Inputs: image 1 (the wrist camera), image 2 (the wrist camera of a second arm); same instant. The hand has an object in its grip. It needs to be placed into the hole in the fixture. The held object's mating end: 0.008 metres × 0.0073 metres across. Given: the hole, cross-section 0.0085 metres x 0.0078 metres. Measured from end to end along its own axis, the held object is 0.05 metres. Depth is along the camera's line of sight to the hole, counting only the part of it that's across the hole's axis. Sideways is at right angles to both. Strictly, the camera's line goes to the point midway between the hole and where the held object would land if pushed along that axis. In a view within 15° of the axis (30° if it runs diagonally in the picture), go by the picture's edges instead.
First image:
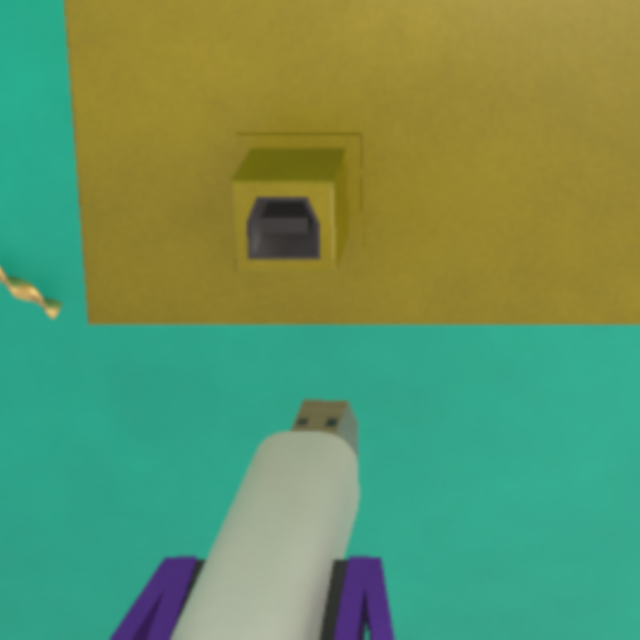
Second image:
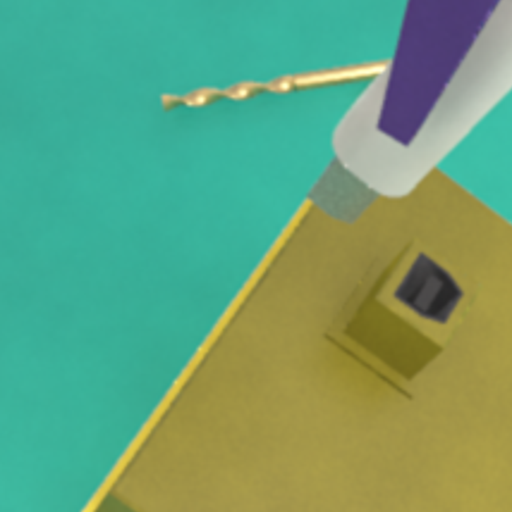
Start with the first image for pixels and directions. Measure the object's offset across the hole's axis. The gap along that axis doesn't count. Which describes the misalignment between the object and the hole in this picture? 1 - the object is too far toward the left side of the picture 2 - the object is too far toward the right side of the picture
2
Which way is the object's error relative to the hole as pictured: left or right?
Right
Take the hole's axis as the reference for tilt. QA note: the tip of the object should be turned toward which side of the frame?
Left
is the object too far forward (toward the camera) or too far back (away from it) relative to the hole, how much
too far back, 16 mm
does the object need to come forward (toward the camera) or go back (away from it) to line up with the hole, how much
forward, 16 mm
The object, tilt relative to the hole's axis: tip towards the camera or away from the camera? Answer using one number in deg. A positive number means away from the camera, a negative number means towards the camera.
1.9
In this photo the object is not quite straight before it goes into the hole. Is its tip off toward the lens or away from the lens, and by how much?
Away from the lens, 1.9°
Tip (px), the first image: [326, 426]
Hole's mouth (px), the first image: [283, 228]
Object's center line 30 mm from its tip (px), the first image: [271, 576]
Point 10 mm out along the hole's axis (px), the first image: [268, 260]
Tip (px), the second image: [339, 195]
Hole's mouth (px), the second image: [430, 291]
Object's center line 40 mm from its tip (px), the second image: [490, 27]
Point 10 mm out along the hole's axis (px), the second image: [460, 261]
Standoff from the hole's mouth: 15 mm
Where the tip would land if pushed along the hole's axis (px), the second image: [300, 245]
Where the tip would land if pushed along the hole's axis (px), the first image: [343, 364]
